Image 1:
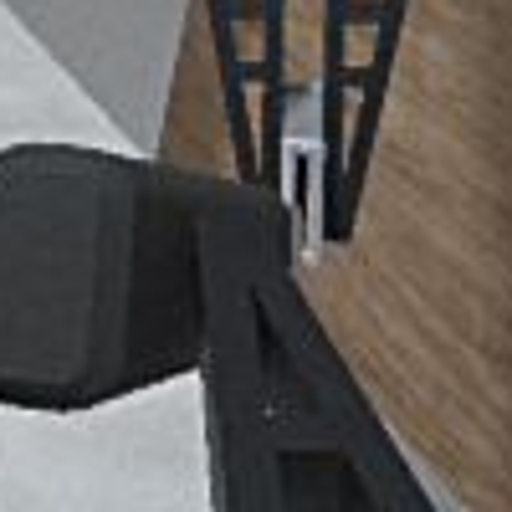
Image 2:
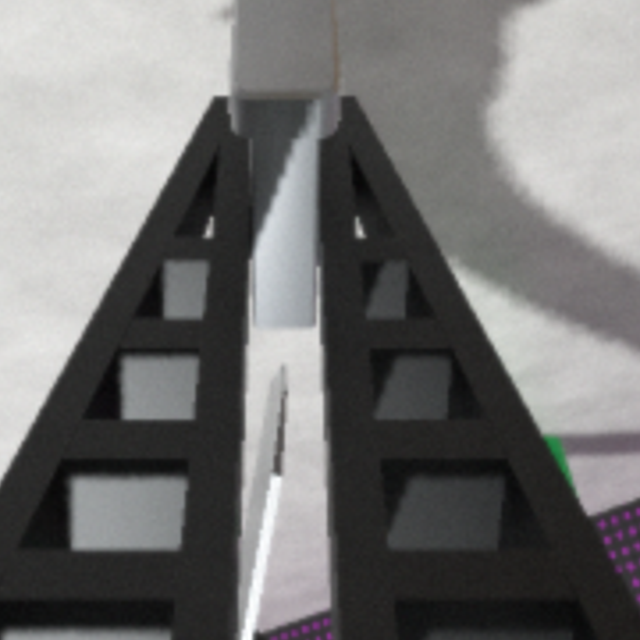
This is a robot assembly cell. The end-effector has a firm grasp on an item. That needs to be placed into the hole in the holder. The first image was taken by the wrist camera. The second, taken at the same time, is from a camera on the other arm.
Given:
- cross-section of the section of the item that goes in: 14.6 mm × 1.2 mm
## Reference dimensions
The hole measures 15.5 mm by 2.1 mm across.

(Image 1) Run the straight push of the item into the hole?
No. Tilt the item's tail end 8 deg to the right and 19 deg away from the viewer, pivoting on its leading end. Then push it straight in.
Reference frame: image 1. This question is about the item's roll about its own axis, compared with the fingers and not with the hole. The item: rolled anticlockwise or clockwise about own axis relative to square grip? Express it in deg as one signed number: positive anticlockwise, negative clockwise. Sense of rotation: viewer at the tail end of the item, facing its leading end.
-4
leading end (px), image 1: (302, 261)
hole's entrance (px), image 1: (301, 204)
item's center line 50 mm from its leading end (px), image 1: (243, 264)
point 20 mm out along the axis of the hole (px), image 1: (302, 246)
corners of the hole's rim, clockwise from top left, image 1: (296, 155), (309, 156), (307, 252), (293, 251)
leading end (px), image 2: (284, 377)
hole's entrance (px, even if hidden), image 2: (284, 247)
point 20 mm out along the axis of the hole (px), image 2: (284, 347)
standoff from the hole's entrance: 27 mm
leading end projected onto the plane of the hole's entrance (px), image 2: (284, 248)
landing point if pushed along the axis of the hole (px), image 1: (301, 203)
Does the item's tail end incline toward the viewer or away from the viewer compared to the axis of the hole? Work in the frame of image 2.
toward
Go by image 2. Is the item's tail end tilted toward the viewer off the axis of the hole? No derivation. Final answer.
yes
